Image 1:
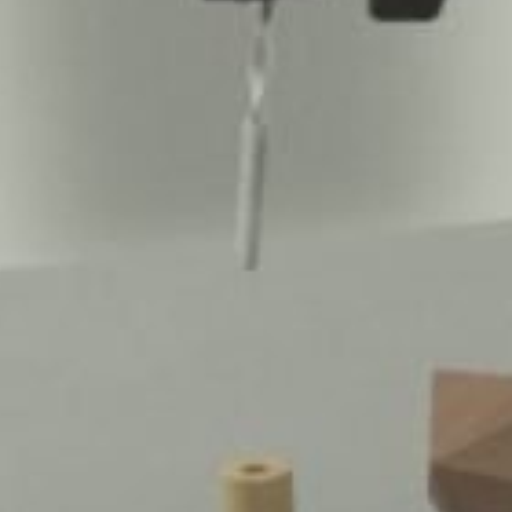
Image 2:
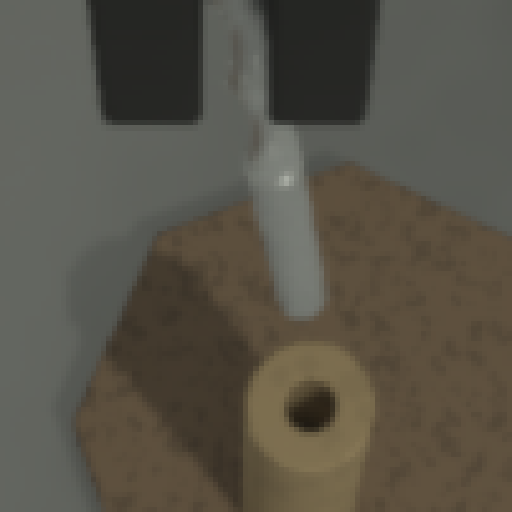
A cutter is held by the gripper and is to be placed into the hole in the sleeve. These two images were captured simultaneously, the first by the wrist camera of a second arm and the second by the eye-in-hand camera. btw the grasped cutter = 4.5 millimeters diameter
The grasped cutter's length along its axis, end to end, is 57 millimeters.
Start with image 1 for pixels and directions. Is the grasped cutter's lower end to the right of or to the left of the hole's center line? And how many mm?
0 mm
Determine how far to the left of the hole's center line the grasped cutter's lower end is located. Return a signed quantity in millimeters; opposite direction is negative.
0
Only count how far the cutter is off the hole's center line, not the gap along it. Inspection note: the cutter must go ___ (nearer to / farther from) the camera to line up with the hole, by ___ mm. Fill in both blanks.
Nearer to, 3 mm
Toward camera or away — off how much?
3 mm away from the camera.
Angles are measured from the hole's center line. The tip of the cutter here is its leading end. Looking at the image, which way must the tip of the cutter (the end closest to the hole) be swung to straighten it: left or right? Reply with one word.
right
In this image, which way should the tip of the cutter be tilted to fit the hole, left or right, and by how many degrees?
Right, 8 degrees
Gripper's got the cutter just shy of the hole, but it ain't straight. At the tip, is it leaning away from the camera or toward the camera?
Toward
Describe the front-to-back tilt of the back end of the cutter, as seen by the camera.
Leaning away from the camera
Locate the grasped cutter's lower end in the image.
(246, 268)
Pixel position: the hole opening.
(256, 468)
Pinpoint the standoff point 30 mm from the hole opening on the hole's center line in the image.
(247, 311)
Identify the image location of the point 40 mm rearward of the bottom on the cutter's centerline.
(263, 27)
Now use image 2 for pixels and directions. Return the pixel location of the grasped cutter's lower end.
(302, 296)
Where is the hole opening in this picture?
(310, 405)
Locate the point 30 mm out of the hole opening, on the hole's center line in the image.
(322, 302)
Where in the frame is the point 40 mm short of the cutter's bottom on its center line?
(250, 55)
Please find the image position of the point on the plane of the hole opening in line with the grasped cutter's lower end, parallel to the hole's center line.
(290, 424)
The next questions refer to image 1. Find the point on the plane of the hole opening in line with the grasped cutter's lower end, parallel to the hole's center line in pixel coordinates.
(258, 463)
